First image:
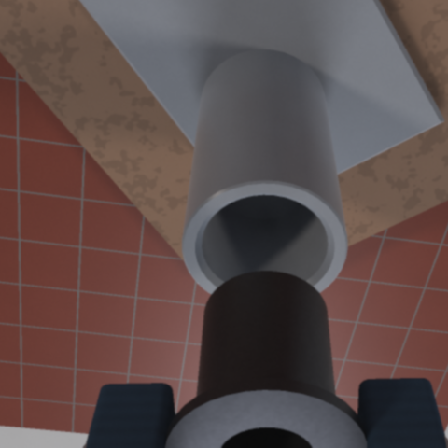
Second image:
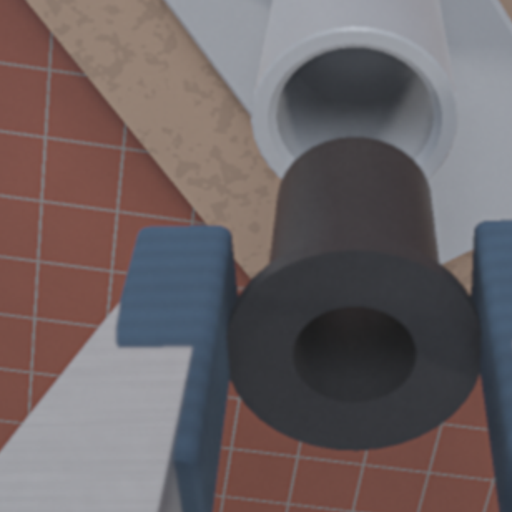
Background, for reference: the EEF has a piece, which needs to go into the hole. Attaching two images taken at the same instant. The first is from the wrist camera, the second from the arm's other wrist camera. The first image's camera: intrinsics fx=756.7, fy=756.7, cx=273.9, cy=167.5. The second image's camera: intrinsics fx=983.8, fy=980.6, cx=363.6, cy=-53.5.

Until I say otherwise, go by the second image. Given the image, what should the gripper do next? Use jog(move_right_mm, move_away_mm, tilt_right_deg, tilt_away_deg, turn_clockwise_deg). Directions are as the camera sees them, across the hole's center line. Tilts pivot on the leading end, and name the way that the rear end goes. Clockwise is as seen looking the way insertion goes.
jog(0.0, -1.0, 0, 0, 0)
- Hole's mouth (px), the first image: [265, 250]
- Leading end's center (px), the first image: [265, 317]
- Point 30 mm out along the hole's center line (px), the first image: [266, 374]
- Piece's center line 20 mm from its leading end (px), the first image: [266, 416]
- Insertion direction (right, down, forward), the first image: [-0.02, -0.55, 0.83]
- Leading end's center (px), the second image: [354, 202]
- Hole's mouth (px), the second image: [355, 121]
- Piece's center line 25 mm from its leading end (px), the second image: [354, 342]
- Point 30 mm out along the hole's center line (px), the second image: [353, 252]
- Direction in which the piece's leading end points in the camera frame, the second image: [-0.01, -0.37, 0.93]
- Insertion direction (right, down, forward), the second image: [0.00, -0.37, 0.93]
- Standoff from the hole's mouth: 19 mm
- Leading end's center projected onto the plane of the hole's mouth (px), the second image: [355, 127]
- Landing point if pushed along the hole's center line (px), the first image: [264, 246]
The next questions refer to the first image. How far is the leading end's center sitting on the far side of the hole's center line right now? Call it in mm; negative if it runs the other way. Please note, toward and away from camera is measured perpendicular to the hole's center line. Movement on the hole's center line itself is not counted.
-1
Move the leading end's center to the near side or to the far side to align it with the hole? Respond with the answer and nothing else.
Far side
